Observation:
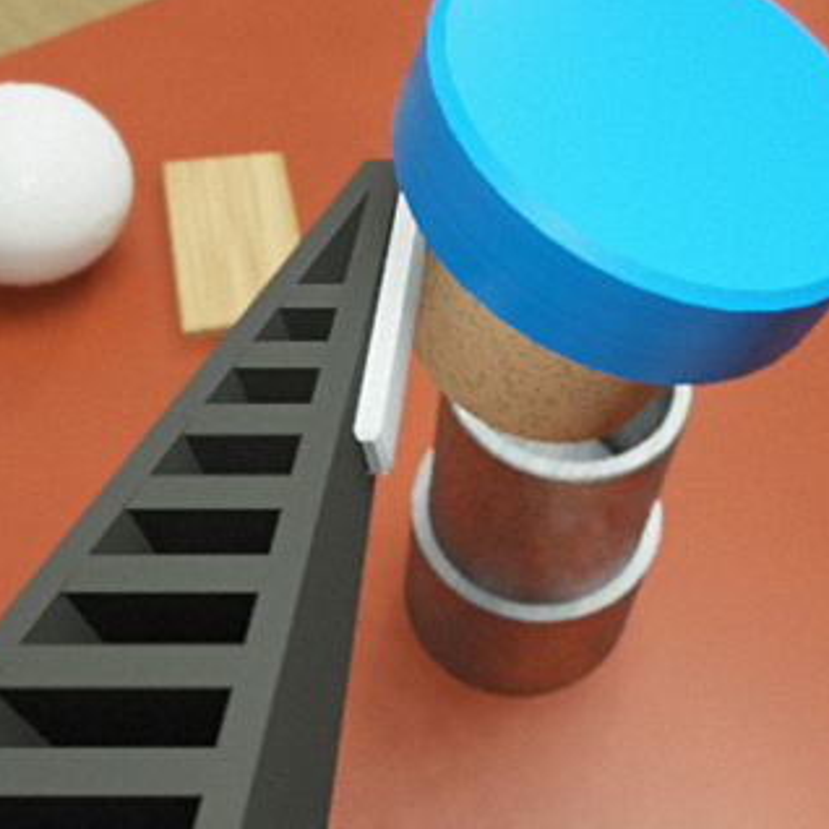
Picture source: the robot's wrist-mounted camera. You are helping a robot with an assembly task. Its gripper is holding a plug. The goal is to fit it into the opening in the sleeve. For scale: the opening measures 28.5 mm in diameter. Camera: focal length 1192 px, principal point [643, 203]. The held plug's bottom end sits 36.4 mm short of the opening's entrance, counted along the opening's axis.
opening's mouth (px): [570, 370]
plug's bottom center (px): [536, 322]
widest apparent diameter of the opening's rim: 218 px
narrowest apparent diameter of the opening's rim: 171 px
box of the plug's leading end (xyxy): [403, 215, 659, 443]
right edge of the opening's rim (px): [676, 393]
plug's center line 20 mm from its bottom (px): [618, 189]
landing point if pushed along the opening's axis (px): [496, 526]
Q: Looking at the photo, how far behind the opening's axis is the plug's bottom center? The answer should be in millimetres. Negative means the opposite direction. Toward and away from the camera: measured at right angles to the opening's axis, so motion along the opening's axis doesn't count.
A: -25
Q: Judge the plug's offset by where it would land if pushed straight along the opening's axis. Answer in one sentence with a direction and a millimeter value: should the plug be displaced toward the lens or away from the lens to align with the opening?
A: It should be displaced 25 mm away from the lens.
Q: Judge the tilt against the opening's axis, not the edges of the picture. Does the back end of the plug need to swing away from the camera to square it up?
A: Yes
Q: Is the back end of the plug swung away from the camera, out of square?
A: No
